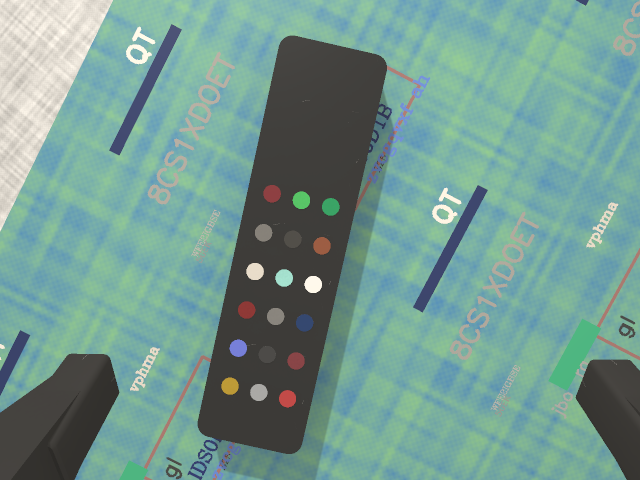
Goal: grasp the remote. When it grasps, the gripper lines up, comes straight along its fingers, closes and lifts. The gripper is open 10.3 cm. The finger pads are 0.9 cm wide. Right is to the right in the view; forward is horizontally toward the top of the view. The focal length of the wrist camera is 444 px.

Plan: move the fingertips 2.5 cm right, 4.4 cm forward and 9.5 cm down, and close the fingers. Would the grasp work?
No.

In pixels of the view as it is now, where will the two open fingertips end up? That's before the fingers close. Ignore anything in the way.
(274, 197) and (512, 200)

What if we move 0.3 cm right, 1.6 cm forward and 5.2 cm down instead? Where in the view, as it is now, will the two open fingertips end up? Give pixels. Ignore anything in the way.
(195, 275) and (500, 278)

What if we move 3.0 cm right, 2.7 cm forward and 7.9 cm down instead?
(282, 237) and (541, 240)
